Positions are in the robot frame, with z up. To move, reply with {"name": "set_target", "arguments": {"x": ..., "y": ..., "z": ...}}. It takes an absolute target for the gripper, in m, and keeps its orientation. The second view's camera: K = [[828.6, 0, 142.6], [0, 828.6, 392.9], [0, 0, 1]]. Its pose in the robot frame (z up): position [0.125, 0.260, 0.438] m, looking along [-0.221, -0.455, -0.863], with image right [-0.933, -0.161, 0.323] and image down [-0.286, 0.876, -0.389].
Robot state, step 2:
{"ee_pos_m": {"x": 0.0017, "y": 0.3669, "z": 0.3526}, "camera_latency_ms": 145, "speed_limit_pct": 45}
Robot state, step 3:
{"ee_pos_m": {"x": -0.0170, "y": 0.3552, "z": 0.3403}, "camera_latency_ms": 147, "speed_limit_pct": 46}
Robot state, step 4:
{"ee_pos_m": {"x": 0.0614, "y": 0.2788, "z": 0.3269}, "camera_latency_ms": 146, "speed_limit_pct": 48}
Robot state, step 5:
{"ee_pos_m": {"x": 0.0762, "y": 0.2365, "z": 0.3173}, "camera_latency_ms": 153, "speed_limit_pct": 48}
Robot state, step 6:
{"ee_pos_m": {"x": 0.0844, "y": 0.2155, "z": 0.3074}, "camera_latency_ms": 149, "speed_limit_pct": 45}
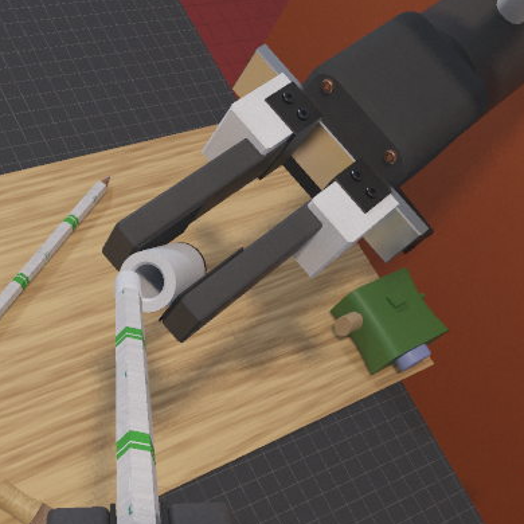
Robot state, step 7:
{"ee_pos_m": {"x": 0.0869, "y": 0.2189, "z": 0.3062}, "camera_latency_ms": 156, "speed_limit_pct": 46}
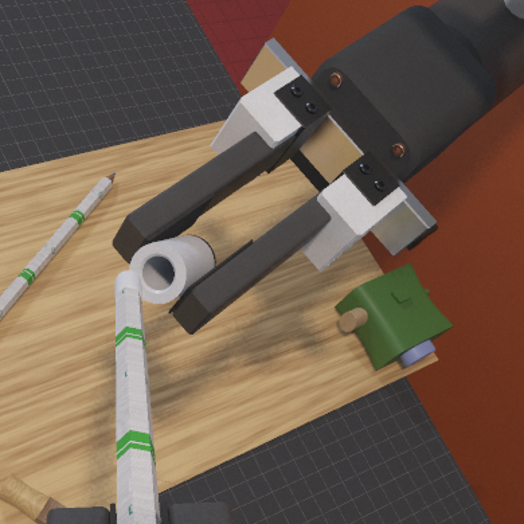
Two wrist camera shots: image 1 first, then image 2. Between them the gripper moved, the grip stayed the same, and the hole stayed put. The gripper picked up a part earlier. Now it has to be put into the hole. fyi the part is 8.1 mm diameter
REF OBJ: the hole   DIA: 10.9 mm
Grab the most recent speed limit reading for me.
46%
